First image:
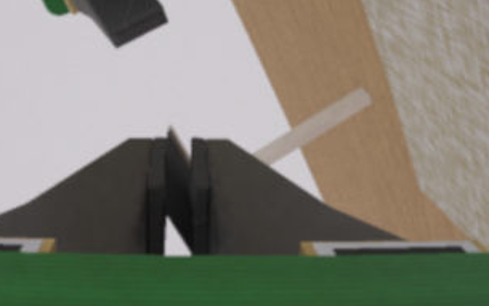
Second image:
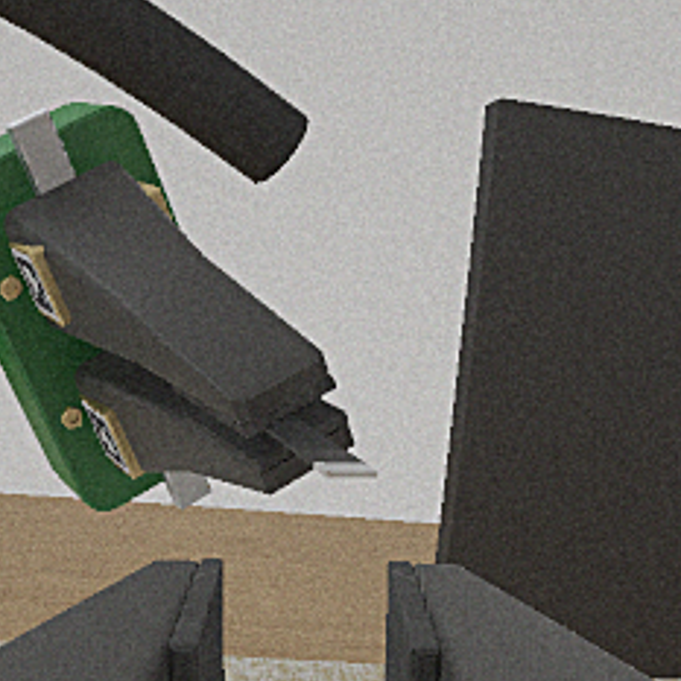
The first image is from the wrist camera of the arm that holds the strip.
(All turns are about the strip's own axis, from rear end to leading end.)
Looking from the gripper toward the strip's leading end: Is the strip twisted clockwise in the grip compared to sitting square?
no

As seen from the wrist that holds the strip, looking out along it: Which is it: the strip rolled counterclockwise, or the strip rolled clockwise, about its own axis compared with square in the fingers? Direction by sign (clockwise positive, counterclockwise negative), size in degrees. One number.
-31

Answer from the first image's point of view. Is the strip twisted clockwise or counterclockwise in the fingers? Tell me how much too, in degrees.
31° counterclockwise
